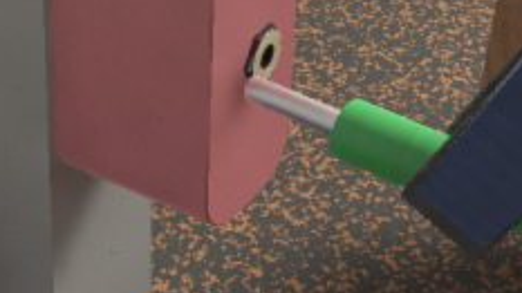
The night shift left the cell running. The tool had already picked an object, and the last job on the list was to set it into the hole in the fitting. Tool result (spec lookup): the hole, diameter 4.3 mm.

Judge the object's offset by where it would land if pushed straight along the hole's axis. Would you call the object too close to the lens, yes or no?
Yes
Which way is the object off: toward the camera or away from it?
Toward the camera, 6 mm.
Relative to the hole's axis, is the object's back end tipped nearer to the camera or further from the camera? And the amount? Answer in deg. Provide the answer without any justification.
6 deg nearer
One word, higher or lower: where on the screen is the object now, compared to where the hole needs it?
lower
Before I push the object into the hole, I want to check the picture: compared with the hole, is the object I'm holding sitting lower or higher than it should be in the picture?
lower
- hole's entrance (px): (267, 56)
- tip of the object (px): (248, 86)
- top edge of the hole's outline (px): (271, 43)
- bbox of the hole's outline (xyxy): [259, 43, 274, 69]
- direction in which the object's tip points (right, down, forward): [-0.79, -0.32, 0.52]
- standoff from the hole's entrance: 1 mm
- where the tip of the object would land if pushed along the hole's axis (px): (240, 83)
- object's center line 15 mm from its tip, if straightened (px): (336, 119)
